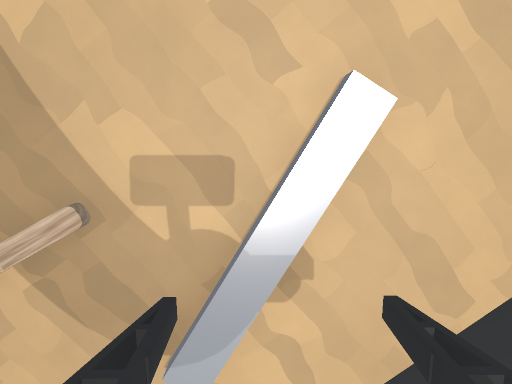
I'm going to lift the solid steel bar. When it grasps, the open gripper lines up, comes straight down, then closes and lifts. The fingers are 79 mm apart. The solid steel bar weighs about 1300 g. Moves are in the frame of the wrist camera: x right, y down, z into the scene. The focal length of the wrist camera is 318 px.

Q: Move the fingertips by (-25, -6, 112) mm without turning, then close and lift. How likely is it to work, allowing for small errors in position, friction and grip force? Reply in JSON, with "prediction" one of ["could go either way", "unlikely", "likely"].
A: {"prediction": "unlikely"}
